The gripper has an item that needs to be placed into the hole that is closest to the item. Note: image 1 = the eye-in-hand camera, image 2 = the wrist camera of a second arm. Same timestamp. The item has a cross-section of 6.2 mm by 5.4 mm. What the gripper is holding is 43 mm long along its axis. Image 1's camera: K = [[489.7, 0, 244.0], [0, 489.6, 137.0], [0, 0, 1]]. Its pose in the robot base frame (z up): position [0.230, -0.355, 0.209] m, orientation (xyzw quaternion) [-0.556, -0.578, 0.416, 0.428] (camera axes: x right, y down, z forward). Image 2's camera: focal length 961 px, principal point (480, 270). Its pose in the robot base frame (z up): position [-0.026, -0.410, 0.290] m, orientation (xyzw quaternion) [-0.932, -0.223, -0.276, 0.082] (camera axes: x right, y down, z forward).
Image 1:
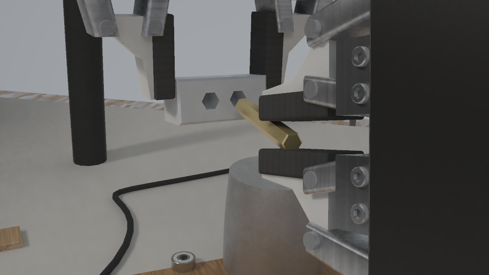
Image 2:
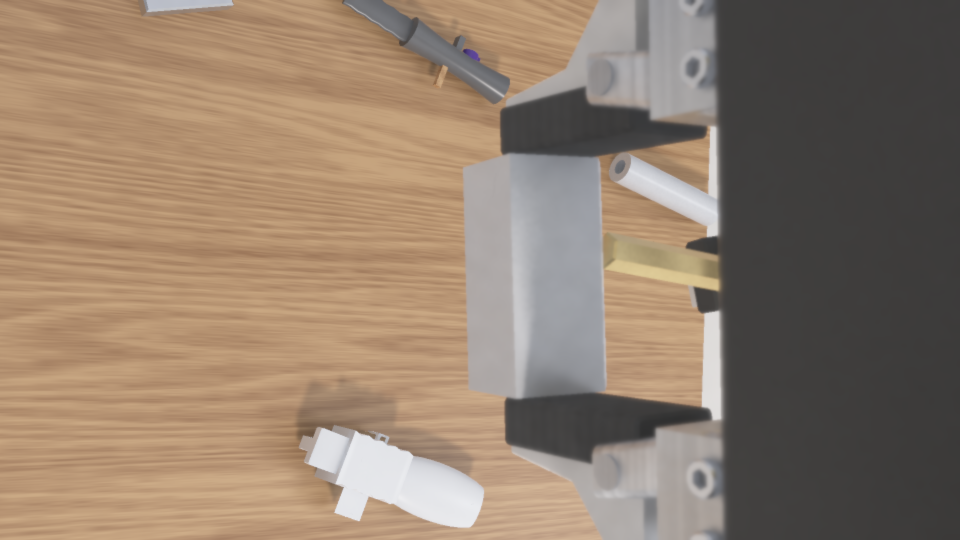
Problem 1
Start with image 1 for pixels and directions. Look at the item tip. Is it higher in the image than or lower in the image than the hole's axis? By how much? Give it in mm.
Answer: 2.1 mm lower
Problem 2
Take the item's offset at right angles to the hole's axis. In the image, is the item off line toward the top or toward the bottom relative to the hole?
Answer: Toward the bottom
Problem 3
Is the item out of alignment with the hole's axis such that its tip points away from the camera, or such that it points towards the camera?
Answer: Away
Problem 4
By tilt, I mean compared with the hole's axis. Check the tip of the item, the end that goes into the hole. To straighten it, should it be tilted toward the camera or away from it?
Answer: Toward the camera
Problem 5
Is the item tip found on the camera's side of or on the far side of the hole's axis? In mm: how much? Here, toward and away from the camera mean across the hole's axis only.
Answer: 0.8 mm to the camera's side
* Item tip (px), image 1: (242, 105)
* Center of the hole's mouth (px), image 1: (238, 98)
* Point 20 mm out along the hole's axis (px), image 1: (265, 103)
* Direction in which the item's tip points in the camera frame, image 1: [-0.32, -0.30, 0.90]
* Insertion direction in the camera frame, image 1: [-0.46, -0.14, 0.88]
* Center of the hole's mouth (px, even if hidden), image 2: (577, 241)
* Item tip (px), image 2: (604, 250)
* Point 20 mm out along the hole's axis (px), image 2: (679, 241)
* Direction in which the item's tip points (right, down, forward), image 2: [-0.82, -0.14, -0.55]
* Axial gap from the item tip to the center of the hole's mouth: 6.2 mm
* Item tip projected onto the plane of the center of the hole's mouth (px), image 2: (571, 250)
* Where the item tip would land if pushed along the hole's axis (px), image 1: (235, 104)
